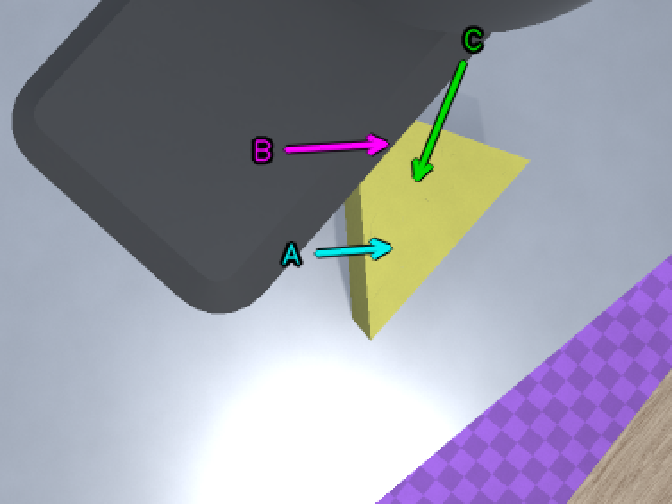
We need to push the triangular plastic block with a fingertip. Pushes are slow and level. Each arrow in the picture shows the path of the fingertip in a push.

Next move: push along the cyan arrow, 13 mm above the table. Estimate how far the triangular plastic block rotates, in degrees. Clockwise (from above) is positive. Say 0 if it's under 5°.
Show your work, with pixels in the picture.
The push goes from [318, 253] to [387, 247].
In the picture, it goes mostly right.
The center of mass is at [404, 198].
The push's line passes below the center of mass.
Pushing right, below the center of mass, turns it counterclockwise.
Answer: -24
